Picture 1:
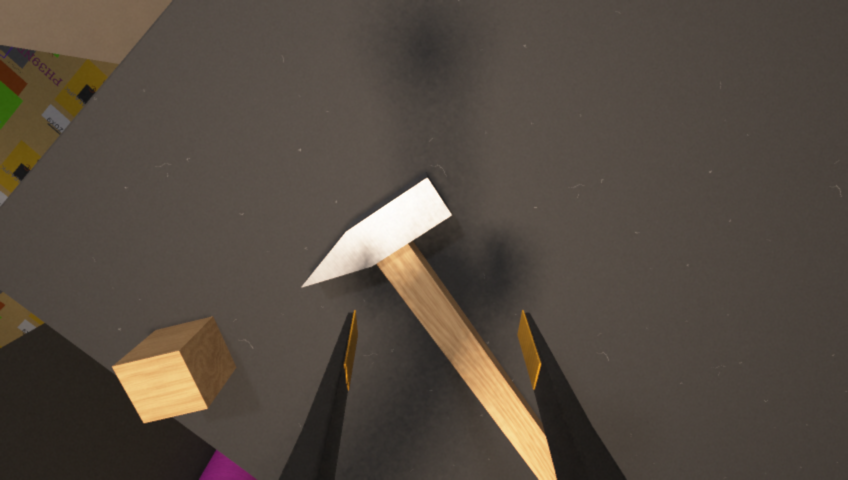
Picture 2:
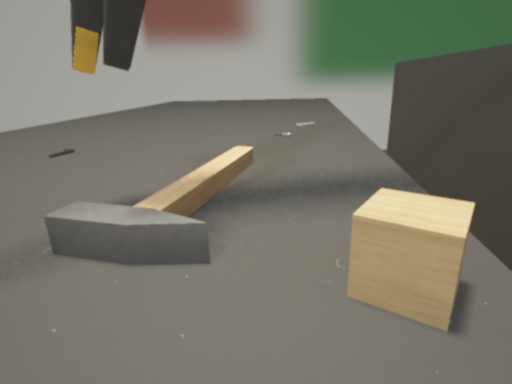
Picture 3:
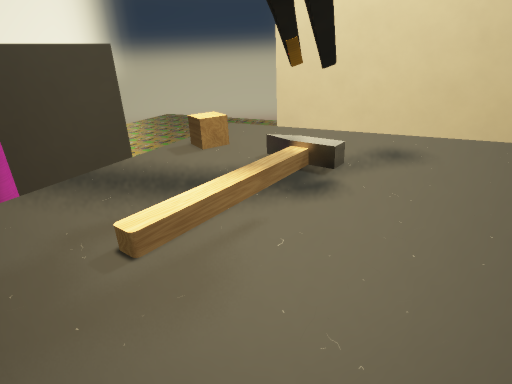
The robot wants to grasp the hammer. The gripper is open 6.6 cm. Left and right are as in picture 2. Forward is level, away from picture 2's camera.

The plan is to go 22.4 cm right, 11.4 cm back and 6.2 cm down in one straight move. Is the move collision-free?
Yes.
